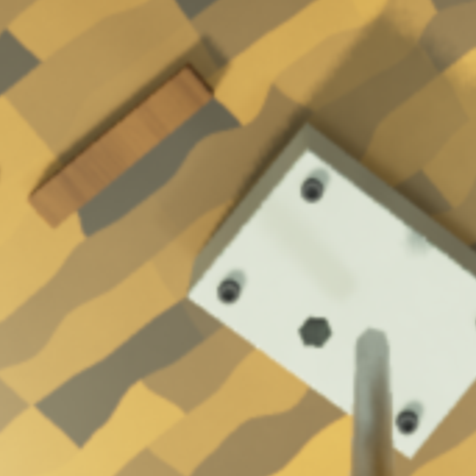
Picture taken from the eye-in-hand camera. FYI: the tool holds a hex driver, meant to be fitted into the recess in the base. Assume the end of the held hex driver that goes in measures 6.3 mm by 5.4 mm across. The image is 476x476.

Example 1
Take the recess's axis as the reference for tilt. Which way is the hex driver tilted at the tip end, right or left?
Right
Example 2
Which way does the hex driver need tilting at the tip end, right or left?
Left
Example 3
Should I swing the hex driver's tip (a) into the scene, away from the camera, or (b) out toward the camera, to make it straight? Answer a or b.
b
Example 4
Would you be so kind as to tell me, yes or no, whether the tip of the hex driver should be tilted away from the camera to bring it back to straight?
No
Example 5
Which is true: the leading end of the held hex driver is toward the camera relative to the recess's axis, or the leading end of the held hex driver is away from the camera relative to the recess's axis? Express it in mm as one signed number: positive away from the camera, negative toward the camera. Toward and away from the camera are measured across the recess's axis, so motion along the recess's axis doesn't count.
-2
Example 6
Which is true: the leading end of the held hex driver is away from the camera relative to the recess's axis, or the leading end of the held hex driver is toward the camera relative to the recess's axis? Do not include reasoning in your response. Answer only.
toward
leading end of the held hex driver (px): [372, 342]
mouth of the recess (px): [315, 332]
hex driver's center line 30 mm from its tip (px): [372, 447]
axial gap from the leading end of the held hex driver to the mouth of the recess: 9 mm
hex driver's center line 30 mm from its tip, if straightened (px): [389, 462]
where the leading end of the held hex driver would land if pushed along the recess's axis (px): [369, 315]
